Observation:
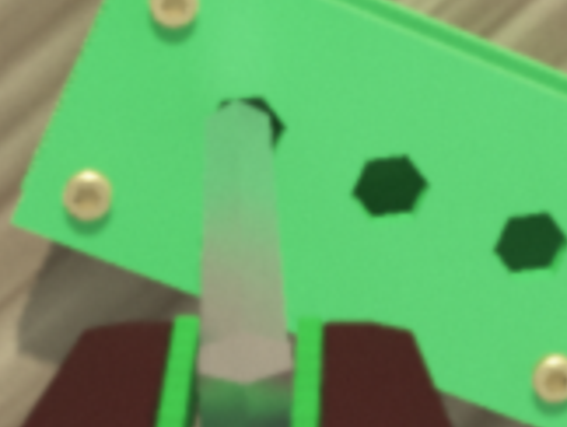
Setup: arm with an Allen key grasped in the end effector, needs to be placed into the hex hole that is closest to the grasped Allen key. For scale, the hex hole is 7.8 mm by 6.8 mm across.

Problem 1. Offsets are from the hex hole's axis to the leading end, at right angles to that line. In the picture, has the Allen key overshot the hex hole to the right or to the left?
It has overshot to the left.
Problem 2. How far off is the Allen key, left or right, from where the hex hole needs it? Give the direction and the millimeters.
0.8 mm left
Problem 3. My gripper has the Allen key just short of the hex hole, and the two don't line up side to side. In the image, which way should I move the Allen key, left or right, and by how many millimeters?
Right, 0.8 mm
